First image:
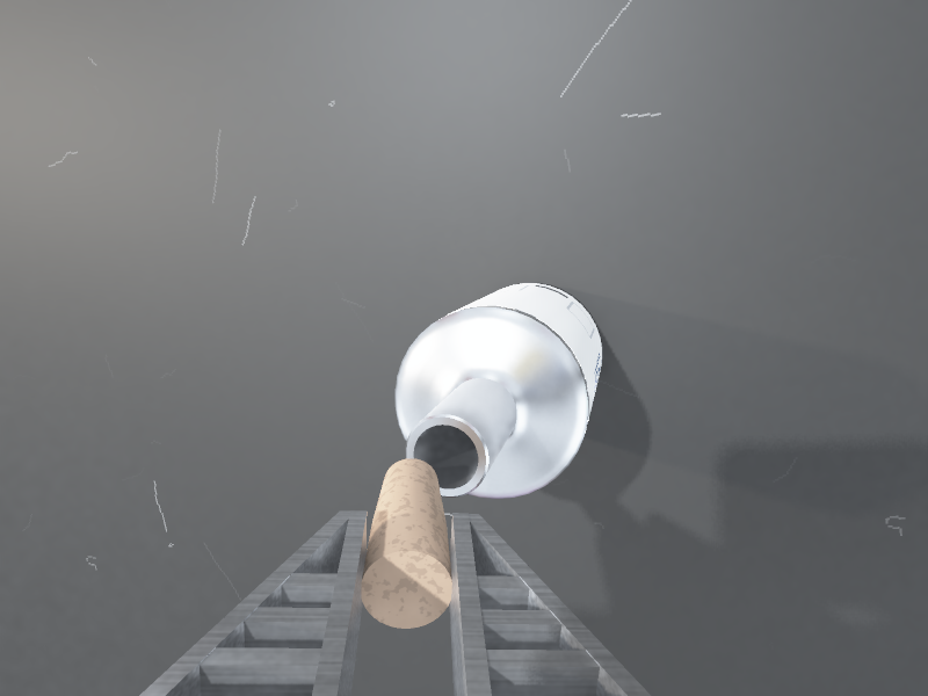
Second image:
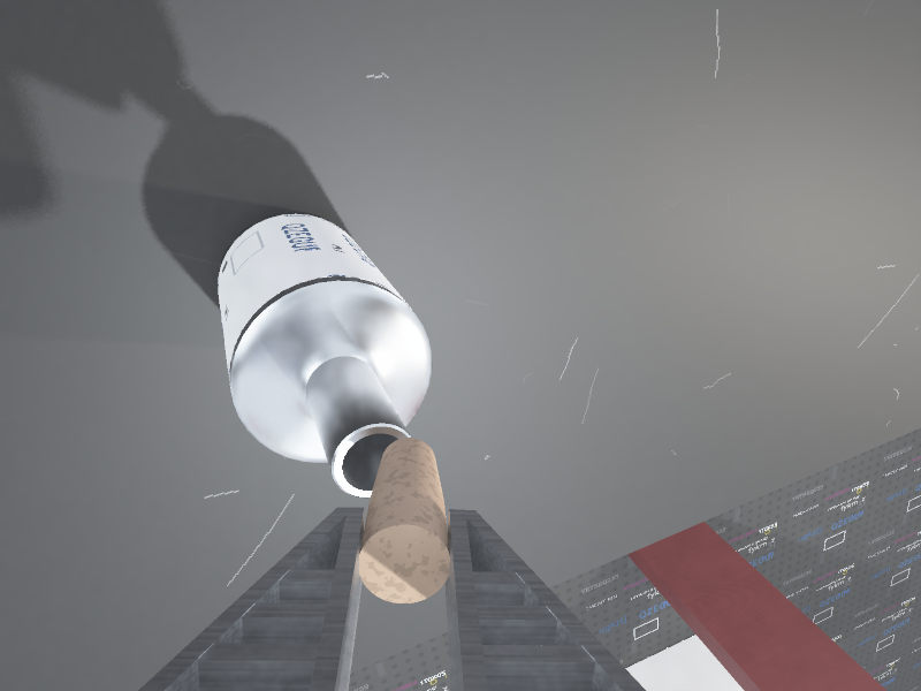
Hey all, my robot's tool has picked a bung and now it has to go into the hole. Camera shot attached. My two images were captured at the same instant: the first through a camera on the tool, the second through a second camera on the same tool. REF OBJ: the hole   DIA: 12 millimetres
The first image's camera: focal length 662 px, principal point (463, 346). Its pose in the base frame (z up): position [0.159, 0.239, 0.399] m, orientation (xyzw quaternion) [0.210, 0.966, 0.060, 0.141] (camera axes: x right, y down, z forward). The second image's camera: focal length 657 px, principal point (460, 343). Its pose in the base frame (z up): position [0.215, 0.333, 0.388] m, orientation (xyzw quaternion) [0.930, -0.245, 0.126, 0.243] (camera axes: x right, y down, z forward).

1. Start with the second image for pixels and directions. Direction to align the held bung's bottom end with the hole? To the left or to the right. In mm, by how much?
left, 5 mm
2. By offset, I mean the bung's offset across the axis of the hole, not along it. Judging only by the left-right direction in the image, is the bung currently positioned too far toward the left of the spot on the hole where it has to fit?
No
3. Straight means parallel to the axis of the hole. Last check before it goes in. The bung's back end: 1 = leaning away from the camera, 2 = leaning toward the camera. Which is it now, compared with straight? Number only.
2
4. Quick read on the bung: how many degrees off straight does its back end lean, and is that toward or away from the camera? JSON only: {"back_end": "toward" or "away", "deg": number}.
{"back_end": "toward", "deg": 13}
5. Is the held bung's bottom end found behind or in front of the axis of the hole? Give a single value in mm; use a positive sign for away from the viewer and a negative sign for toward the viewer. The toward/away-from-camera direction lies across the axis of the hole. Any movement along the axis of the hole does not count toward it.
-1
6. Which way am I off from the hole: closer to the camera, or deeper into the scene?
Closer to the camera.
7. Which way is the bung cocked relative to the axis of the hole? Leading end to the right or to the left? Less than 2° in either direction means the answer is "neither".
right
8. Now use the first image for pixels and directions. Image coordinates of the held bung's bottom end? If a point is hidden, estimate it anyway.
(411, 482)
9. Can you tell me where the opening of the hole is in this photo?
(445, 457)
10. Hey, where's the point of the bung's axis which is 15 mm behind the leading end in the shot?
(409, 532)
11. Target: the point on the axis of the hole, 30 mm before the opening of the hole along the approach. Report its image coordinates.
(384, 531)
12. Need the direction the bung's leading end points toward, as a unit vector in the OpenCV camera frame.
[-0.06, -0.30, 0.95]
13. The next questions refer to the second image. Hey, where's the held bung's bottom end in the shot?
(408, 462)
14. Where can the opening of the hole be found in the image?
(375, 462)
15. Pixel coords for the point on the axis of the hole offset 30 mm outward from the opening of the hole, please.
(427, 578)
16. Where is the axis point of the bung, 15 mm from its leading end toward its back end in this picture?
(406, 509)
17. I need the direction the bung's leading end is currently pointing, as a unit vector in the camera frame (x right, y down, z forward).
[-0.06, -0.30, 0.95]
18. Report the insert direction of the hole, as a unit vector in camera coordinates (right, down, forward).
[-0.35, -0.39, 0.85]
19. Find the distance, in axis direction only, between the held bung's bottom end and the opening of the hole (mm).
6 mm
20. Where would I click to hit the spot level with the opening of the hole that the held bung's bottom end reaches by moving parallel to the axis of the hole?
(399, 444)
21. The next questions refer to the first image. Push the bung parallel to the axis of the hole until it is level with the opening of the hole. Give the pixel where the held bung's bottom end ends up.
(421, 470)
